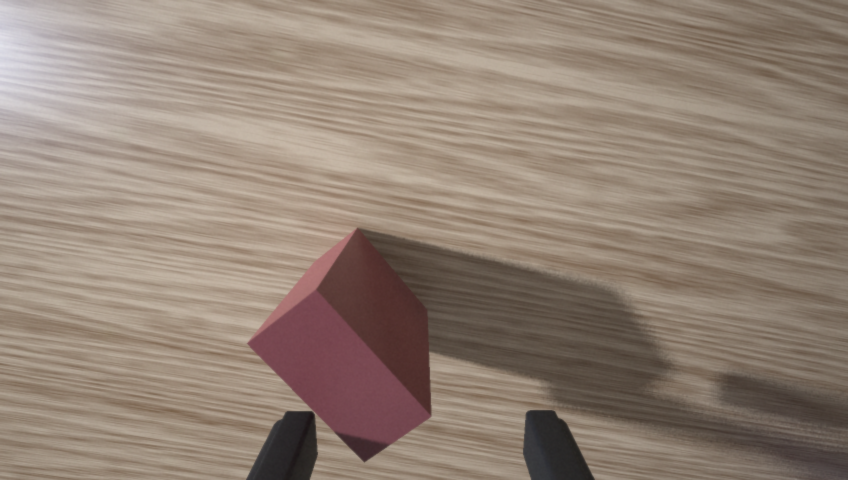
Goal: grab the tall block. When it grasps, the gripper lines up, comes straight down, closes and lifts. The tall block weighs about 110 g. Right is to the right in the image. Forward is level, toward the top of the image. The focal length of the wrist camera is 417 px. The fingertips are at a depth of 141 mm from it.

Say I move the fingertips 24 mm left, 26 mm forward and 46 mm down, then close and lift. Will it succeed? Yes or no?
Yes
